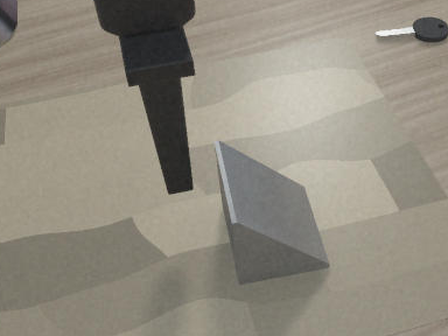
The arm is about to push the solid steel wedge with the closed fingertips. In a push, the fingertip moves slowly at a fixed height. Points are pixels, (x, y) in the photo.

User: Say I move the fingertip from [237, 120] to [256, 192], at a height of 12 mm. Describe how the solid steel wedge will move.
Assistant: It slides along with almost no turn.
